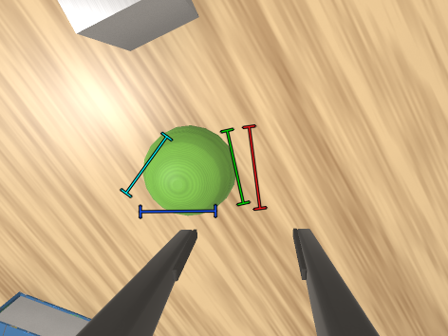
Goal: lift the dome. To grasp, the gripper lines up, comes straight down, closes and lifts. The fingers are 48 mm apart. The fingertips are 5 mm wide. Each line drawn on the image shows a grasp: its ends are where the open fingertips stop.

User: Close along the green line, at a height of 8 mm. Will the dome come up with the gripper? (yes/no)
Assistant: no
